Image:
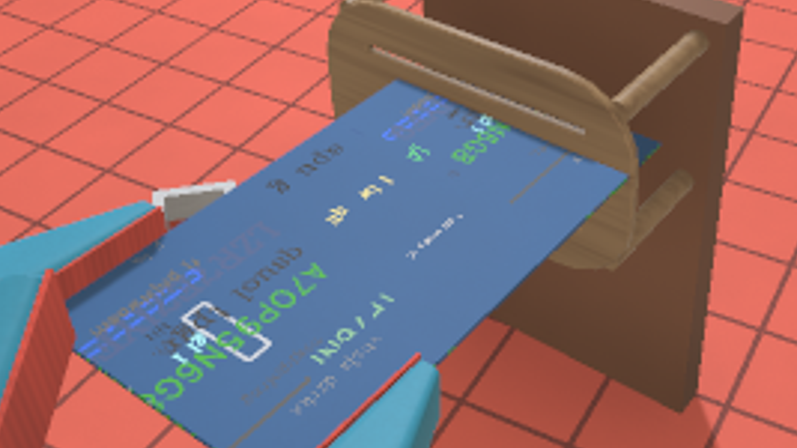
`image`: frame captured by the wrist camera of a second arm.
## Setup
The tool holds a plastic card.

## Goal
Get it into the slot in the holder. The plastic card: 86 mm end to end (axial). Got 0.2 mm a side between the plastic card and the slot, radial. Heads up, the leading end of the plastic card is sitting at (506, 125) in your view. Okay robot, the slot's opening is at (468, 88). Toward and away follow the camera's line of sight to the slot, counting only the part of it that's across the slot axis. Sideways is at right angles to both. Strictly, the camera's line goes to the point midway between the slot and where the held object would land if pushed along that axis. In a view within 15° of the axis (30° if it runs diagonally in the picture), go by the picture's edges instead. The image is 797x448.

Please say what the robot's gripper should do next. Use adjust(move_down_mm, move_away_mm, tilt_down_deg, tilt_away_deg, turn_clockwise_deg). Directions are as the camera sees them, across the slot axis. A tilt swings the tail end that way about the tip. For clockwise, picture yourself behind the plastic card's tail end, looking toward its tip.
adjust(-10.3, 9.3, 0, 0, -1)
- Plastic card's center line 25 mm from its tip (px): (425, 190)
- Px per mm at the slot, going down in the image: 5.0
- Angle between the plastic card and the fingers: 0°
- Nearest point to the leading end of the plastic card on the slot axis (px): (449, 102)
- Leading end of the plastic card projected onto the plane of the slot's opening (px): (525, 110)
